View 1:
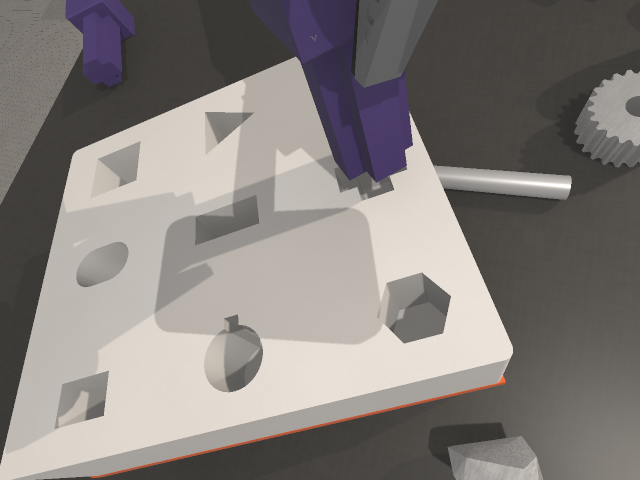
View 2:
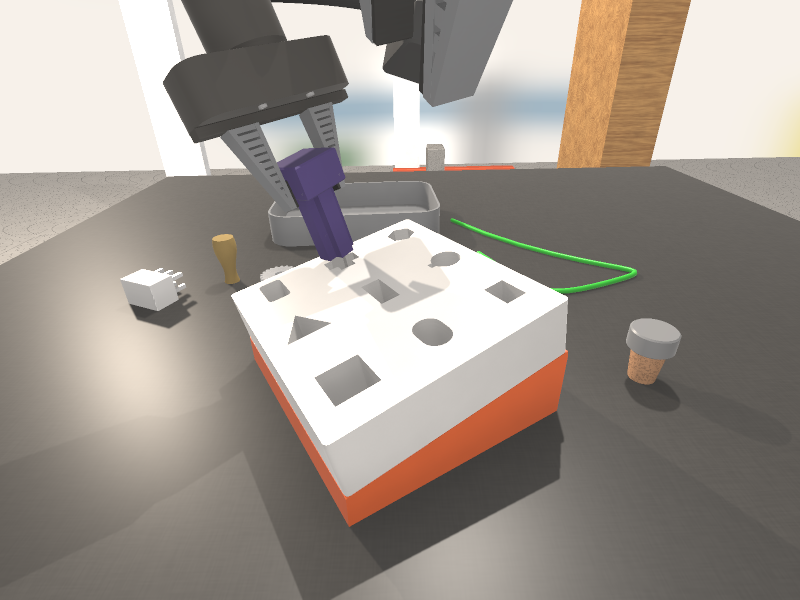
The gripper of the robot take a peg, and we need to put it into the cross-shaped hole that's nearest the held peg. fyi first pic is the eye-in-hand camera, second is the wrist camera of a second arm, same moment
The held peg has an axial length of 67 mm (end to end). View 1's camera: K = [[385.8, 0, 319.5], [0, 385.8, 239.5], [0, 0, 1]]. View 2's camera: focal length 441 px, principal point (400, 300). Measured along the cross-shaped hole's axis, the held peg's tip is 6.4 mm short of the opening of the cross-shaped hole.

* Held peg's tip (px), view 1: (373, 153)
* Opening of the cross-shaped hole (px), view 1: (369, 169)
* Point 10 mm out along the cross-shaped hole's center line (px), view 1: (362, 149)
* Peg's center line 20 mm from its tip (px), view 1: (361, 102)
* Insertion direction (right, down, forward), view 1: [0.32, 0.46, 0.83]
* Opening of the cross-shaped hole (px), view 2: (341, 260)
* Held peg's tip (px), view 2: (337, 251)
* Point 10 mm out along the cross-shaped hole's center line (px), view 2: (337, 248)
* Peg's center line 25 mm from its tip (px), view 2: (324, 219)
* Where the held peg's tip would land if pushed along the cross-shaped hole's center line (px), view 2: (339, 259)
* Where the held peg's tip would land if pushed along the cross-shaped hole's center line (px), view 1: (376, 166)
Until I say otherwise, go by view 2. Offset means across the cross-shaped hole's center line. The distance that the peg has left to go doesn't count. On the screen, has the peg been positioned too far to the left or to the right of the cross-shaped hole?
It has been positioned too far to the left.
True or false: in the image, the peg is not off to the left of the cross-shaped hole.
False
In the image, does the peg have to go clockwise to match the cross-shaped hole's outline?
Yes.
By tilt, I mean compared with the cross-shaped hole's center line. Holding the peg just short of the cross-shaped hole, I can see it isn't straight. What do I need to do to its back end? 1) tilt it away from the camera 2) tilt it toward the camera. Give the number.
2
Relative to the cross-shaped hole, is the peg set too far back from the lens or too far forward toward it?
Too far back from the lens, 2.5 mm.
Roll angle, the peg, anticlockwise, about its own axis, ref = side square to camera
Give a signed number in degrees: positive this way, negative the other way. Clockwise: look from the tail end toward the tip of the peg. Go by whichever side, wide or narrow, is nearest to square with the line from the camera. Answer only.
32.5
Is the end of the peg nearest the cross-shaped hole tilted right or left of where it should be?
right
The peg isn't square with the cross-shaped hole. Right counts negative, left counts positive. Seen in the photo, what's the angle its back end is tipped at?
5.5°
